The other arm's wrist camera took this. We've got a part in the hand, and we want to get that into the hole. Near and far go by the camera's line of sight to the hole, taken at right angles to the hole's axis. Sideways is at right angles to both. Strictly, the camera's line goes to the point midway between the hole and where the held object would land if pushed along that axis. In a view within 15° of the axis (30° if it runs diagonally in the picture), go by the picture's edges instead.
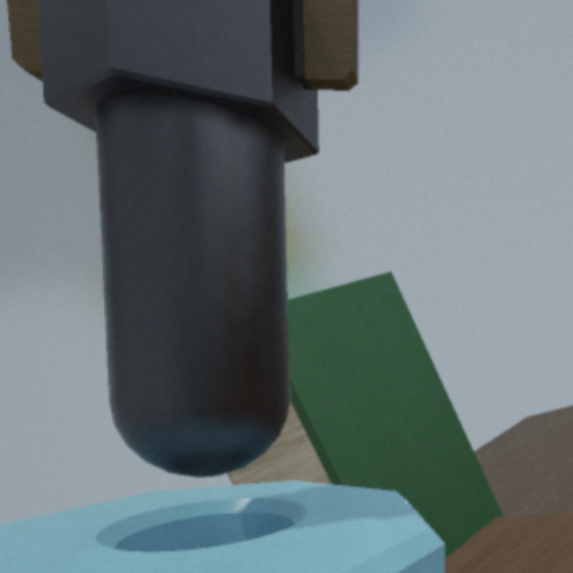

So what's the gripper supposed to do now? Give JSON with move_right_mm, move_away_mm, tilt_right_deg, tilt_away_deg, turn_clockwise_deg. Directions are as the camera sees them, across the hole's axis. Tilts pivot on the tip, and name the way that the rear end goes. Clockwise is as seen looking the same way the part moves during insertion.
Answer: {"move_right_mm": 0.0, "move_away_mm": 0.0, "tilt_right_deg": 0, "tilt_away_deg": 0, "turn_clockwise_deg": 0}
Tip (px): (208, 474)
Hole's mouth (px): (210, 520)
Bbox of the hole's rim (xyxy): [113, 501, 294, 546]
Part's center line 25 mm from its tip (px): (202, 306)
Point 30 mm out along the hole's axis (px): (203, 320)
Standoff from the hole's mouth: 7 mm
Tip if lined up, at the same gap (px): (208, 474)
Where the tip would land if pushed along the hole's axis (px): (210, 520)
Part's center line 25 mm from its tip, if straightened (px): (202, 306)
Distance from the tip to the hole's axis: 0 mm
